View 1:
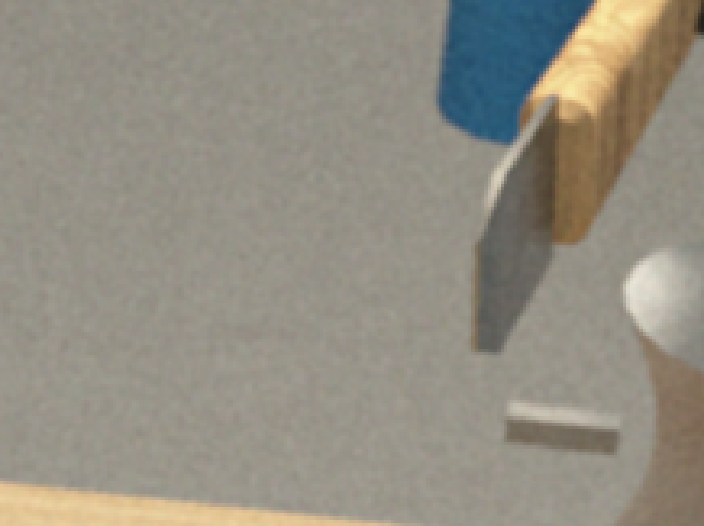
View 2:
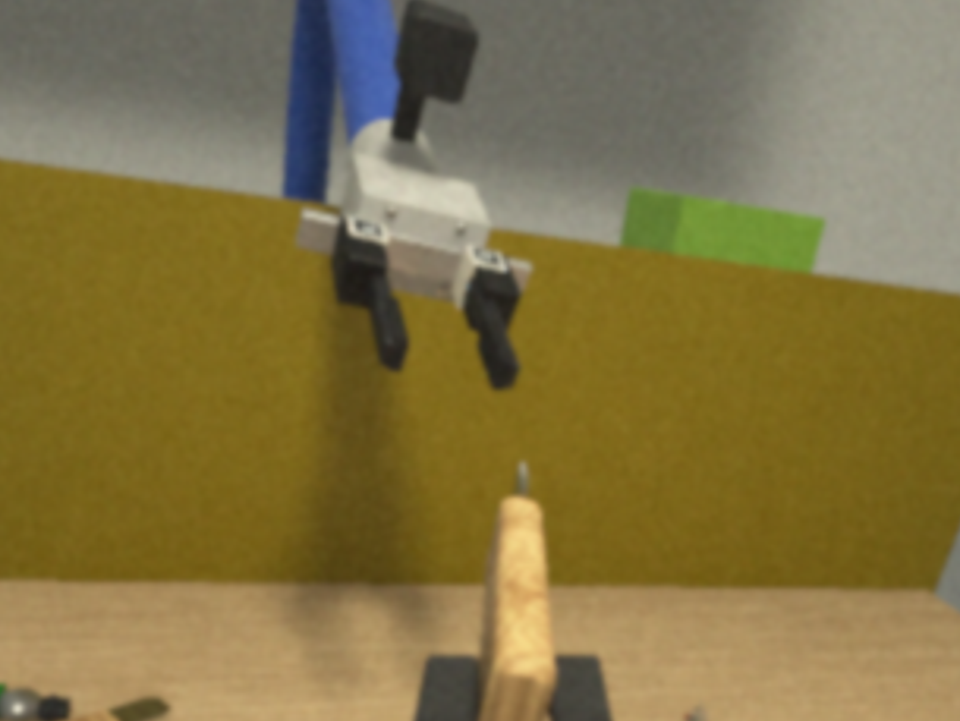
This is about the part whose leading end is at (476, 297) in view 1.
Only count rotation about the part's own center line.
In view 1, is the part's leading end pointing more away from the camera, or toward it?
Toward
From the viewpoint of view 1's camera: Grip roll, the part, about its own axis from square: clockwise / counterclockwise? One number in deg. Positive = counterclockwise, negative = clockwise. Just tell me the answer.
13
